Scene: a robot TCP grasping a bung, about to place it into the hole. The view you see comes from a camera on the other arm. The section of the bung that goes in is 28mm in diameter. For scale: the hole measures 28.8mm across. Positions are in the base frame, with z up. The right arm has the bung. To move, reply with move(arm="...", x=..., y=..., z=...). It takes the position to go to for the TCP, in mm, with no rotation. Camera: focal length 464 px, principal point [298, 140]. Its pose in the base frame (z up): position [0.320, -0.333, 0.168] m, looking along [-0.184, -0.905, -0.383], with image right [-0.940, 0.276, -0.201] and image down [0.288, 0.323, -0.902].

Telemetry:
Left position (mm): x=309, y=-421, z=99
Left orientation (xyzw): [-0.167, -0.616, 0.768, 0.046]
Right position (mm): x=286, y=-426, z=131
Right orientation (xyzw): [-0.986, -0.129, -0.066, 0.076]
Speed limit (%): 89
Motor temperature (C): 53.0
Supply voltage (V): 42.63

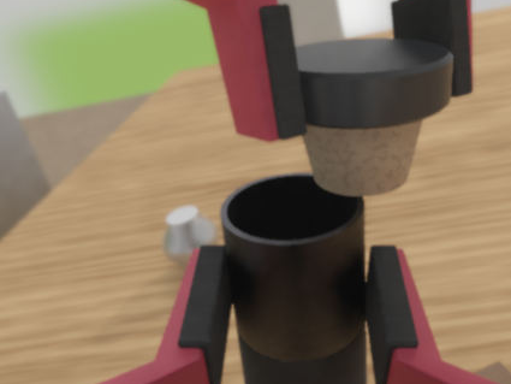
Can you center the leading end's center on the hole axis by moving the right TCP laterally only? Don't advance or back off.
move(arm="right", x=304, y=-421, z=134)
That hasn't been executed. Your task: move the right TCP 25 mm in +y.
move(arm="right", x=286, y=-401, z=131)
